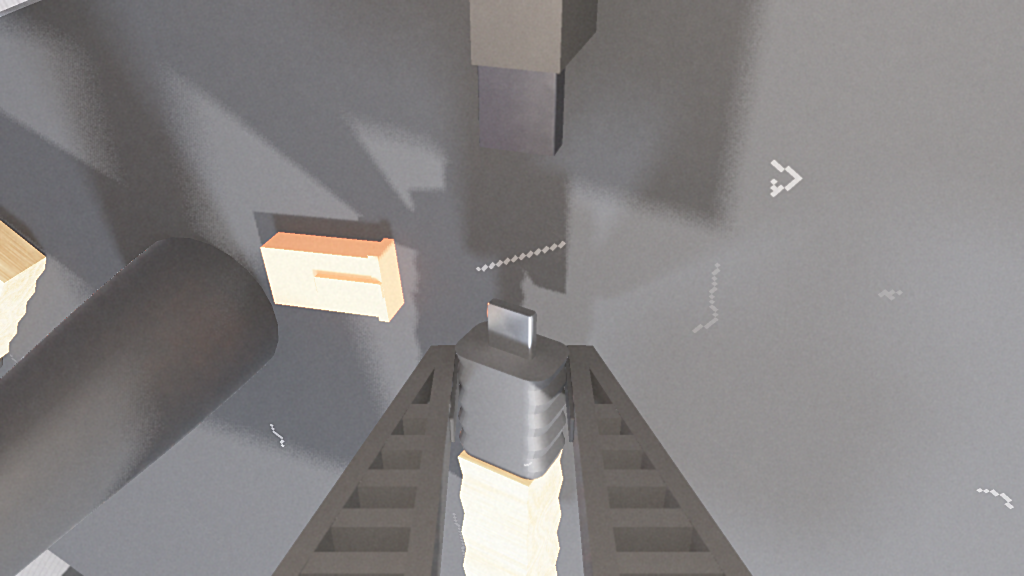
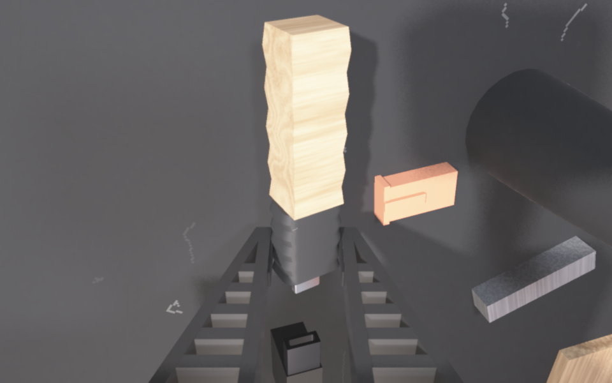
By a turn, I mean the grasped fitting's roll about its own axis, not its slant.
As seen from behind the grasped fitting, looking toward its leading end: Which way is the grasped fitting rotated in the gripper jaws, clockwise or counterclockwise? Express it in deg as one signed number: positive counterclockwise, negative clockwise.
30

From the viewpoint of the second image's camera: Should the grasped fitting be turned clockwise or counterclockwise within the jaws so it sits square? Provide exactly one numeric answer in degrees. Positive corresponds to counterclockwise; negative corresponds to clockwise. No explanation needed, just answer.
-30

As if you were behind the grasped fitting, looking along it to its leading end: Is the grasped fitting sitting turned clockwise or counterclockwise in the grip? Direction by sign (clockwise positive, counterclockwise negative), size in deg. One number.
-30
